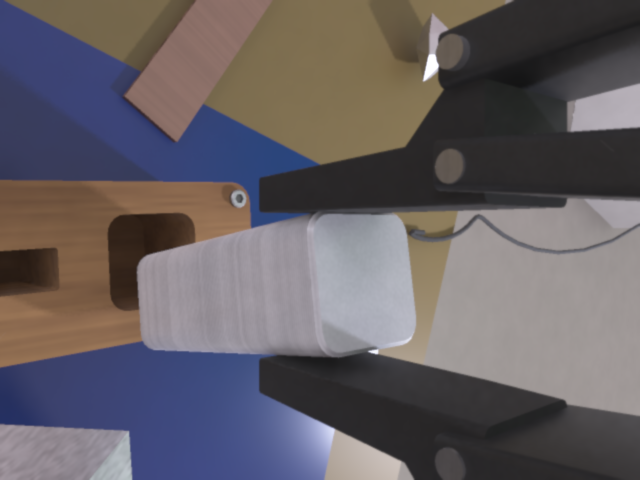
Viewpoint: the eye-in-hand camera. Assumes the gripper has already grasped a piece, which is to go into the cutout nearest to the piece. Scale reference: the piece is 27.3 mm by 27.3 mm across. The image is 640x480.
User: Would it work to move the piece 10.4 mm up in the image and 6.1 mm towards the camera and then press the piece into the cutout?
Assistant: Not yet. Tilt the piece's tail end 7.6° down in the image and 3.3° away from the camera, pivoting on its tip. Roll it 2.5° counterclockwise, as seen from its tail end. Then make that move, and push it straight in.
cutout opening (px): [154, 260]
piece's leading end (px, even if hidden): [182, 299]
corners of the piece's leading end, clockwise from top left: [138, 257], [216, 255], [222, 337], [143, 348]
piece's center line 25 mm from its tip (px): [225, 294]
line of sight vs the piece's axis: 26.9°
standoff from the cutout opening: 9.1 mm
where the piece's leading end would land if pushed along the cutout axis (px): [167, 296]
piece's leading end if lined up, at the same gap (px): [169, 261]
